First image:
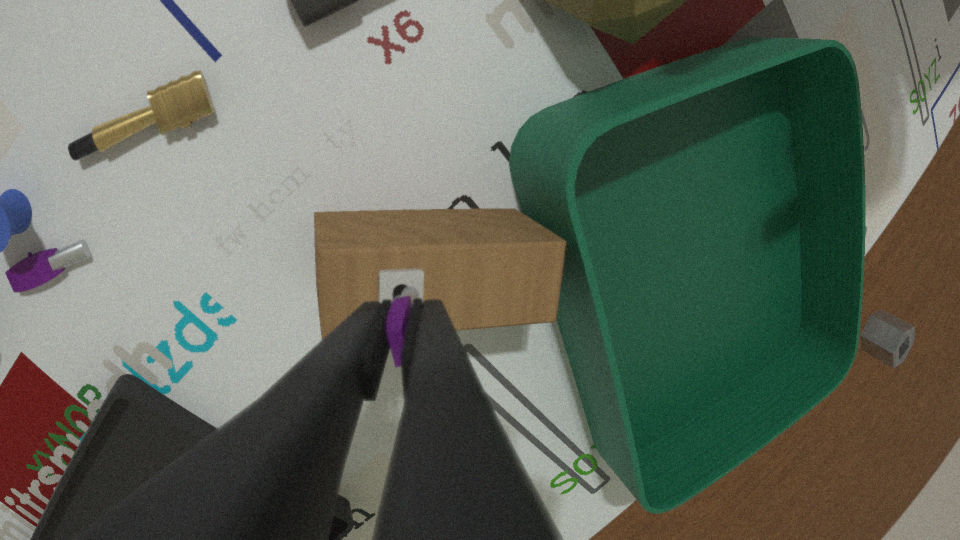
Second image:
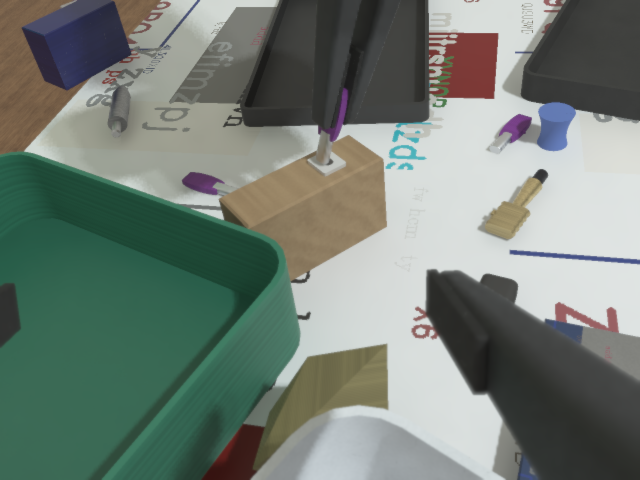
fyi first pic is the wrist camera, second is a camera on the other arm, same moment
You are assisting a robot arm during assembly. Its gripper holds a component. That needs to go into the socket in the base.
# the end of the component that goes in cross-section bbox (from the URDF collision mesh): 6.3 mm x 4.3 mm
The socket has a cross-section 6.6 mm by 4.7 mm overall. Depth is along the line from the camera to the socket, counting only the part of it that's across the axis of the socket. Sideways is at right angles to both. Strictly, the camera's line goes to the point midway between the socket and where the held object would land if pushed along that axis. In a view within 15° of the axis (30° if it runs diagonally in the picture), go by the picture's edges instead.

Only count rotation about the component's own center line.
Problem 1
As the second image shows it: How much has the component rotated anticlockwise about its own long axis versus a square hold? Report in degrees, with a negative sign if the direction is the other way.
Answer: 9
